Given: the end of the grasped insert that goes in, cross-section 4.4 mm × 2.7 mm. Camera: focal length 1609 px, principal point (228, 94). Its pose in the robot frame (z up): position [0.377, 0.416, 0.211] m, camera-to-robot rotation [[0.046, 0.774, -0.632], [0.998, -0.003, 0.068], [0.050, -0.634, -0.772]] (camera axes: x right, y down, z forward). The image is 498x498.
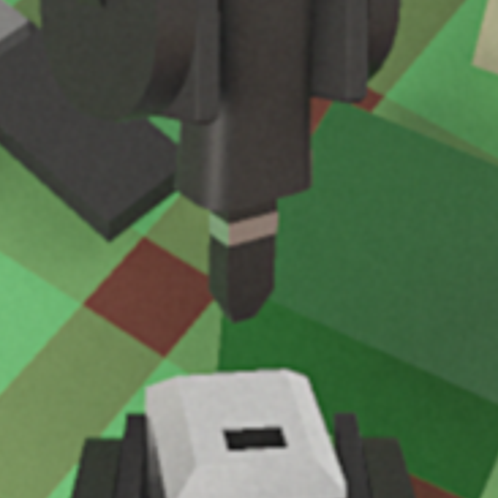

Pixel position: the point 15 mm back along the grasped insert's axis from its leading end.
(245, 142)

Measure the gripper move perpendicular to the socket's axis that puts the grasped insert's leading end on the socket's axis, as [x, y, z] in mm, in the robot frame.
[-0.5, 1.5, -0.3]

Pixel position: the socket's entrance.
(254, 438)

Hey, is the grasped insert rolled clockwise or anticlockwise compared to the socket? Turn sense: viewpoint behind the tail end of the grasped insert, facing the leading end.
anticlockwise

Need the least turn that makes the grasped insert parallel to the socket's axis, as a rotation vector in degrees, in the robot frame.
[0, 0, 0]

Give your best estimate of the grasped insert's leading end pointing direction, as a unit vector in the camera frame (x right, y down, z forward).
[-0.02, 0.93, 0.37]

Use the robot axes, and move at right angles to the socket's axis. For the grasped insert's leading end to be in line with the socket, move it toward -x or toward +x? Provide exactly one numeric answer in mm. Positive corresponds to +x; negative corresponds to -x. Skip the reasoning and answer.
-1

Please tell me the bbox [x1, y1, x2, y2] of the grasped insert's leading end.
[225, 311, 255, 324]

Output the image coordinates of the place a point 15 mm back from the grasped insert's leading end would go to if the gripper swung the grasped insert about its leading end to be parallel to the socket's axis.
(245, 142)

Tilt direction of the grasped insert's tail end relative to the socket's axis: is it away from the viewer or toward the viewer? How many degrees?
0 deg

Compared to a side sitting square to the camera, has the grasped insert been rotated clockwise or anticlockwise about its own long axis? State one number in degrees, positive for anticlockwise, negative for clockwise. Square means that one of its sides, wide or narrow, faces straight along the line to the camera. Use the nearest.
34

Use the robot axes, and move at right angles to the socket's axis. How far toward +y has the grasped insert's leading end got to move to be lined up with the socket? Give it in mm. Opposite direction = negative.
2

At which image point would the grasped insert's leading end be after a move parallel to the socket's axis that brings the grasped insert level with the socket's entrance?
(236, 443)

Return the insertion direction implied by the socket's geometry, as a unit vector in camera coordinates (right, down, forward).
[-0.02, 0.93, 0.37]

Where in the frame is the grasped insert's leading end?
(240, 317)
